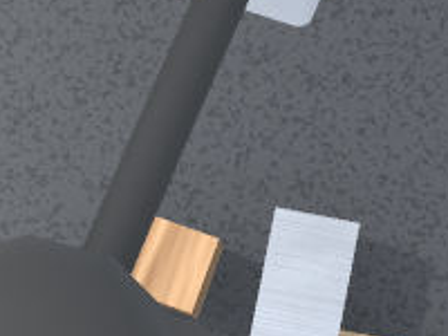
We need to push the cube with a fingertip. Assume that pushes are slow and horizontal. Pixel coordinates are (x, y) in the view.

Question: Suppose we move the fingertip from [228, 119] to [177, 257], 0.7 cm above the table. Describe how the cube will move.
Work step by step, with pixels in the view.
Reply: In the view, it goes mostly down.
The center of mass is at [171, 266].
The push's line passes through the center of mass.
Pushing down, through the center of mass, slides it with almost no turn.
Answer: It slides along with almost no turn.
